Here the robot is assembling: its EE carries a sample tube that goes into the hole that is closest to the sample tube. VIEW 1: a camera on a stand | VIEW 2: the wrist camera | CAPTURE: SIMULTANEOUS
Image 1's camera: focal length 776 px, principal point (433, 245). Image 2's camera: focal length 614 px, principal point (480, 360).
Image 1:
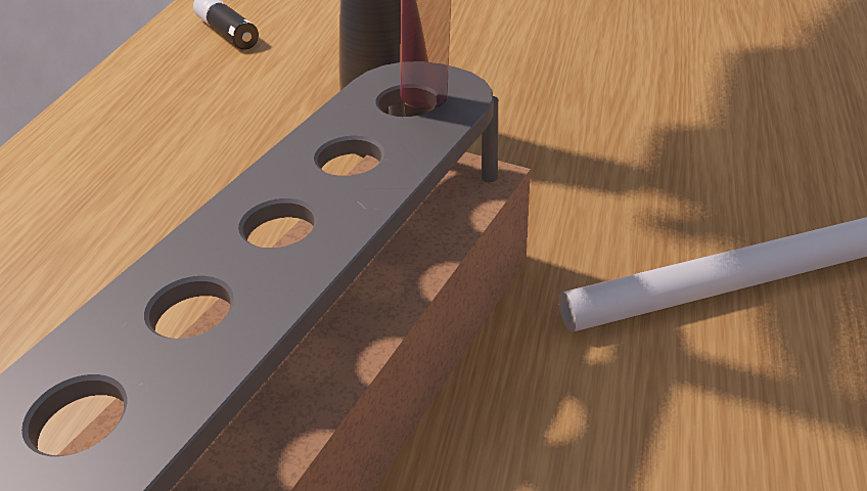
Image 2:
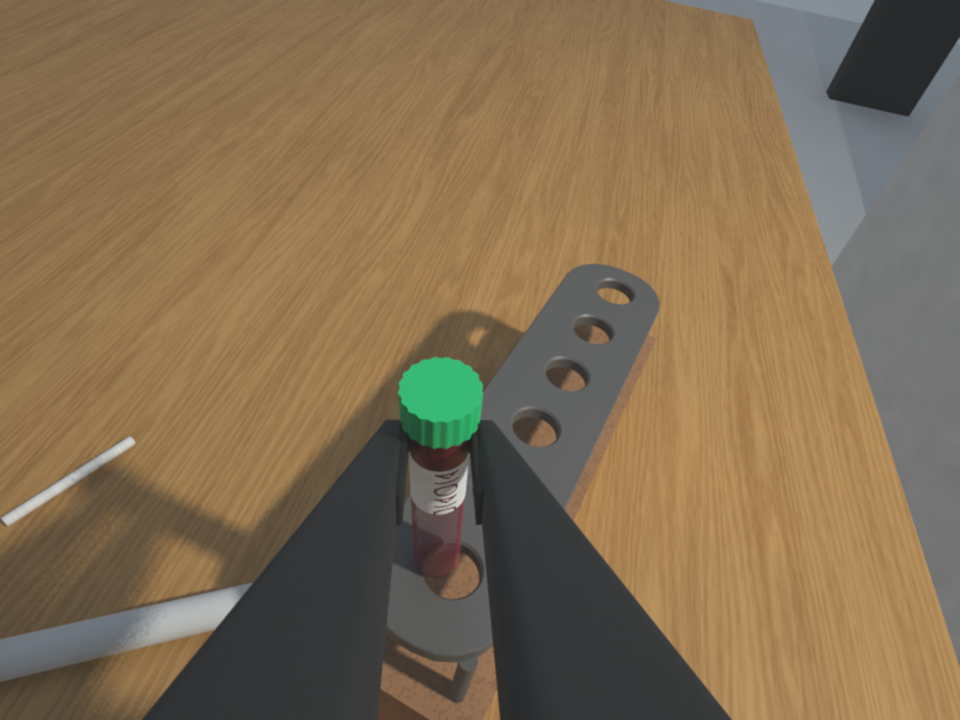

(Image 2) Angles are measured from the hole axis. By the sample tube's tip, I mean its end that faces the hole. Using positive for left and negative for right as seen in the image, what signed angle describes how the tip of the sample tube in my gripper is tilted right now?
-4°

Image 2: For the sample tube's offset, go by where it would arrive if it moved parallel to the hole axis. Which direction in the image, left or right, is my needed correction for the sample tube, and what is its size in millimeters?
Right, 5 mm

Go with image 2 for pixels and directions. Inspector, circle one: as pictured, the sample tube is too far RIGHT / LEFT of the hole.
Left

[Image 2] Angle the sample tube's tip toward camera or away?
toward

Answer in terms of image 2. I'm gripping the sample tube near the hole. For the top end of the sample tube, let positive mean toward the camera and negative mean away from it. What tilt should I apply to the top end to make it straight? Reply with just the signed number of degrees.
-3

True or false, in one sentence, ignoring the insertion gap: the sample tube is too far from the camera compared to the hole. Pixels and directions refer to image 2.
True, it is too far from the camera.
